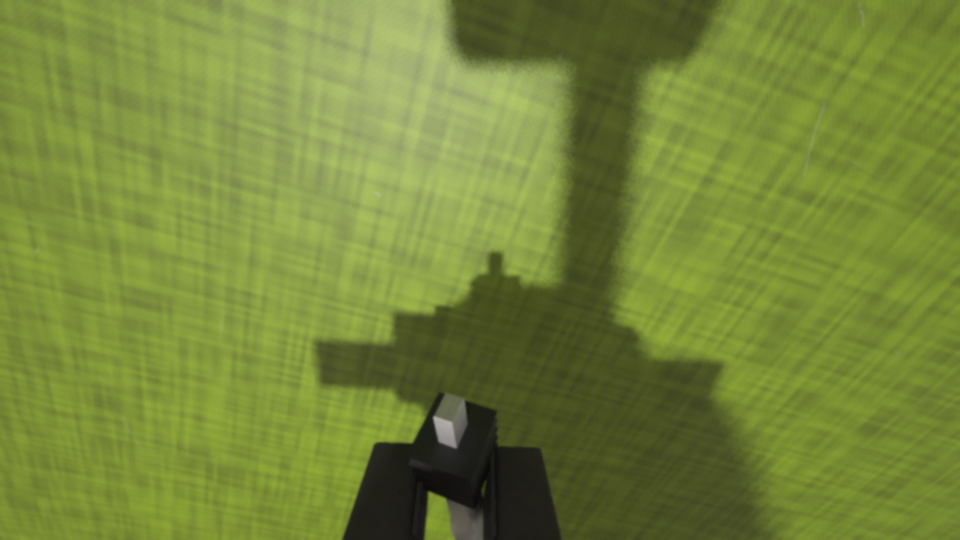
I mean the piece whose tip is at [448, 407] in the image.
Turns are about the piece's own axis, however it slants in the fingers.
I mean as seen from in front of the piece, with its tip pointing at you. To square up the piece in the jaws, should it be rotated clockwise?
No
